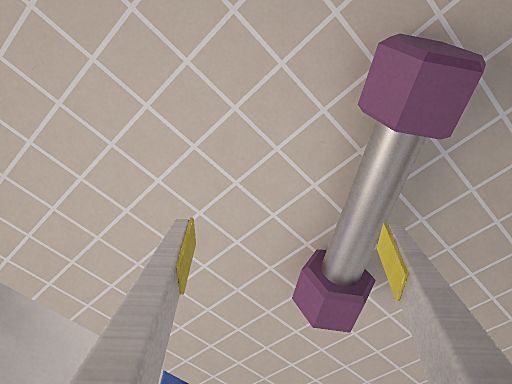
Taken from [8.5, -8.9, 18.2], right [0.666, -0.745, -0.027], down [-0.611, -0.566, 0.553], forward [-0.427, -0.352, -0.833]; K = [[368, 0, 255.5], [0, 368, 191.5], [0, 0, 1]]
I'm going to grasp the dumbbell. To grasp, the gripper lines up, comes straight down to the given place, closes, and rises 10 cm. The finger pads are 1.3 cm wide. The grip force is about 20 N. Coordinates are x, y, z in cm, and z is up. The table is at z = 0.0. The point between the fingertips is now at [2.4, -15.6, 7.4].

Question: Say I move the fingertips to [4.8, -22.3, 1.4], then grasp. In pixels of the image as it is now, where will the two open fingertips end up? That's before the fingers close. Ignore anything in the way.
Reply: [336, 201] and [464, 204]

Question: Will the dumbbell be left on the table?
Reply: No

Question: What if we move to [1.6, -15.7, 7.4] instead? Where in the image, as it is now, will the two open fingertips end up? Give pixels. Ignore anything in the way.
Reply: [184, 244] and [364, 249]

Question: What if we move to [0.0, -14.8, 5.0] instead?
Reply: [158, 217] and [312, 221]
